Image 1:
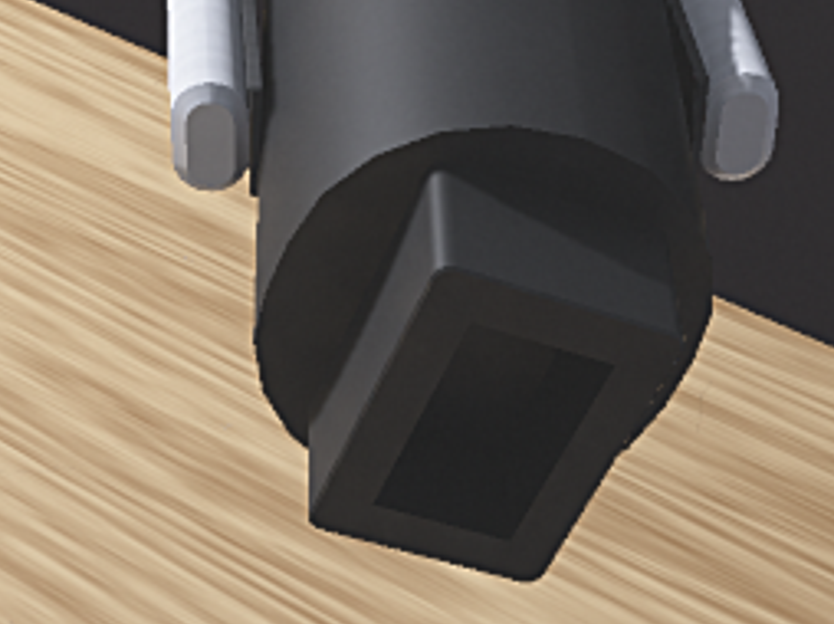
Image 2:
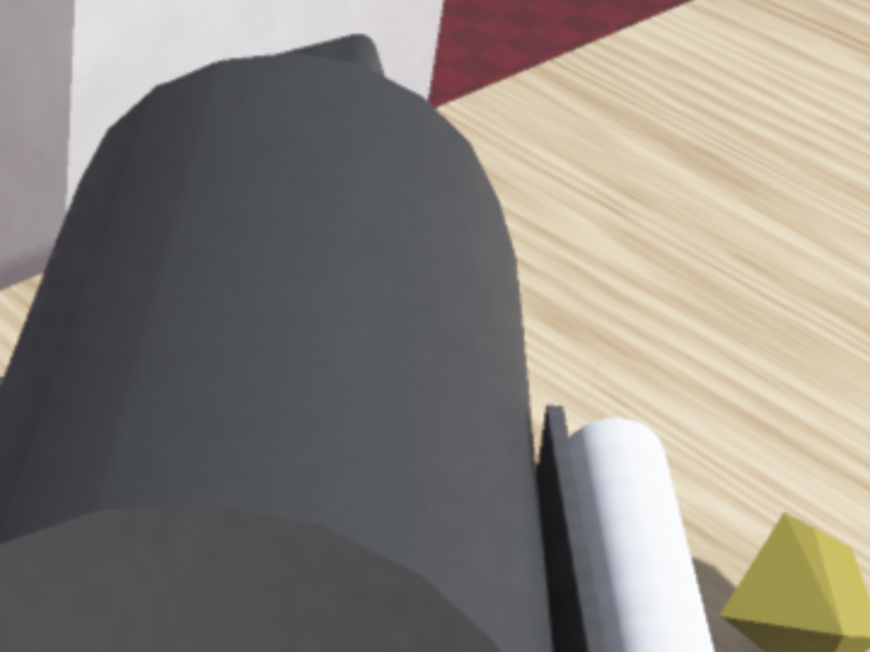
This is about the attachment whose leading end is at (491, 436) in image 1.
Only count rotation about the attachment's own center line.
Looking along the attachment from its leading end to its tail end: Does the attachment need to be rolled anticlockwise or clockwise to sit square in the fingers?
anticlockwise
